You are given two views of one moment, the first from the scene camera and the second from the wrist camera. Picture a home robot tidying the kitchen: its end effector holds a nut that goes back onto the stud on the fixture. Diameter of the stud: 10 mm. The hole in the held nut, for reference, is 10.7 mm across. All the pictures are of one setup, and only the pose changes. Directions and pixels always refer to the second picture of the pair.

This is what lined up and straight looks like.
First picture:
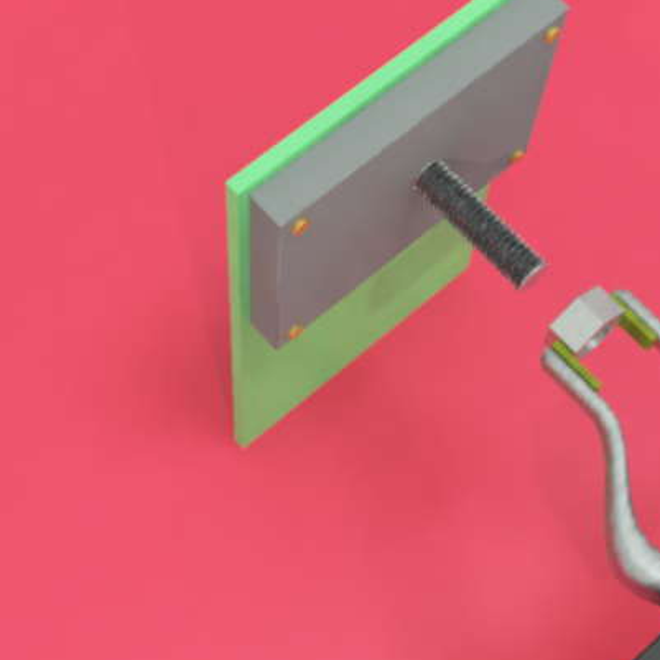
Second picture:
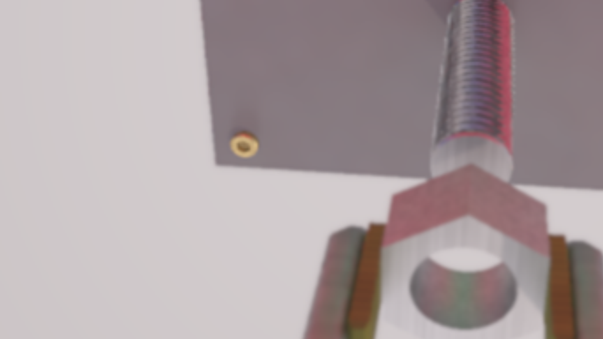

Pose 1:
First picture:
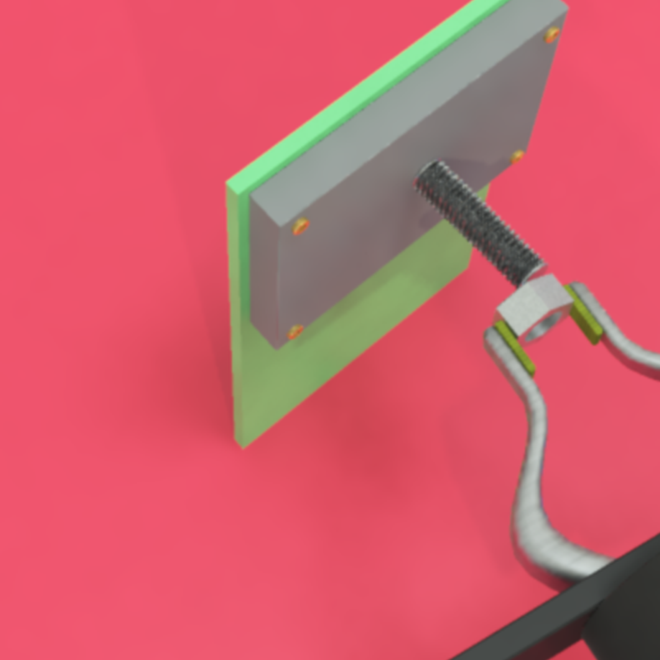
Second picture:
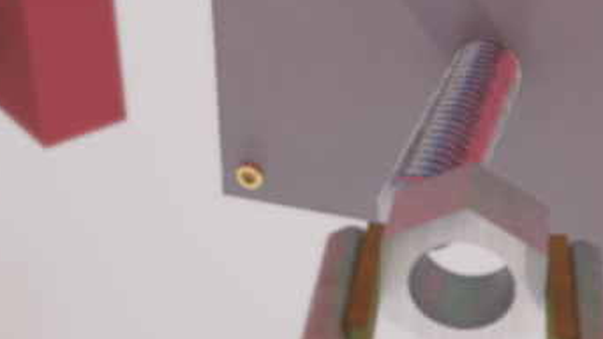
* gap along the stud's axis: 1.4 mm

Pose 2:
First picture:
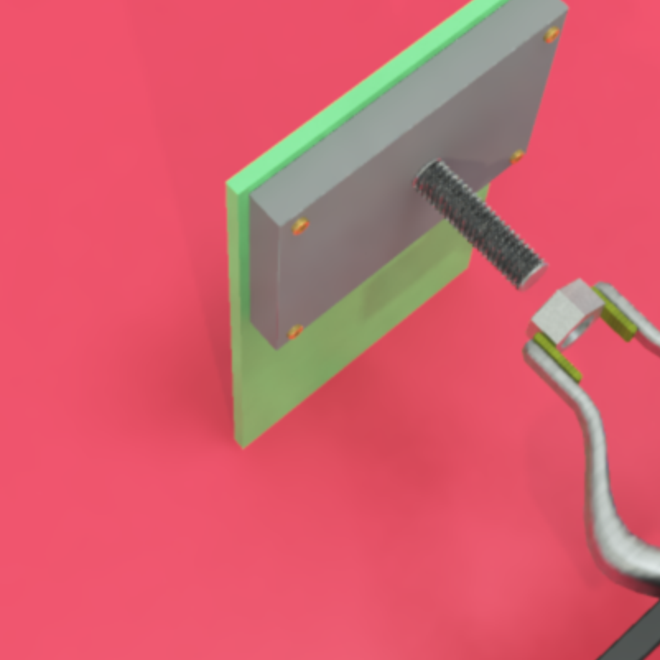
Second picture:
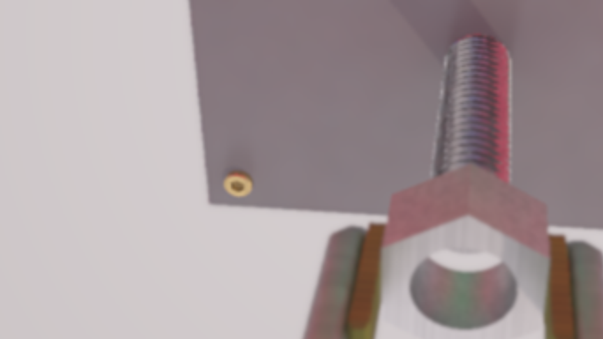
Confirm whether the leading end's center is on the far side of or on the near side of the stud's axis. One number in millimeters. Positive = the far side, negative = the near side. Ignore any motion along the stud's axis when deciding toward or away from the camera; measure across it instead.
-4.2
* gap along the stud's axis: 6.5 mm

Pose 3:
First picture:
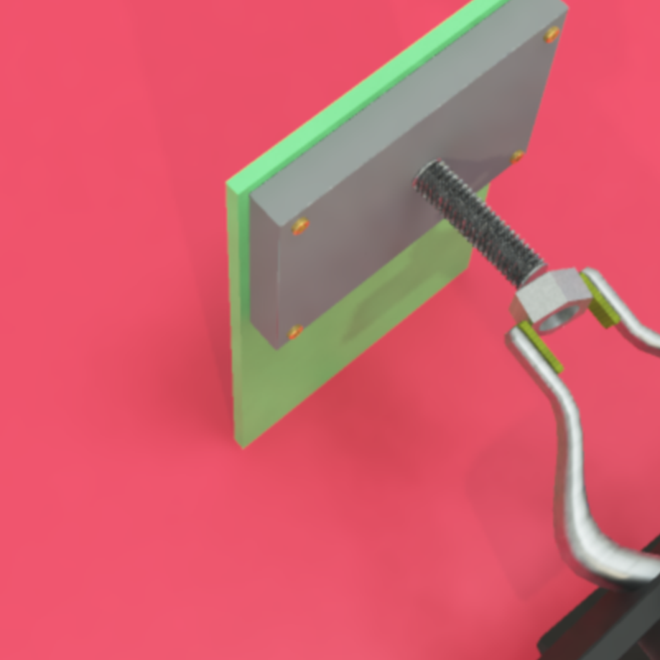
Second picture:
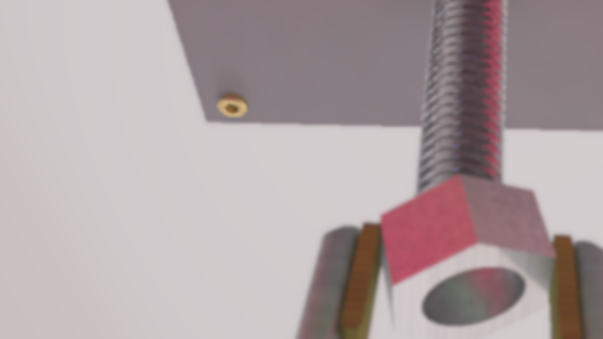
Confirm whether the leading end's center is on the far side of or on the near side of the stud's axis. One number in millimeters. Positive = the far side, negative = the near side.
-1.4
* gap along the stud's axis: 2.2 mm
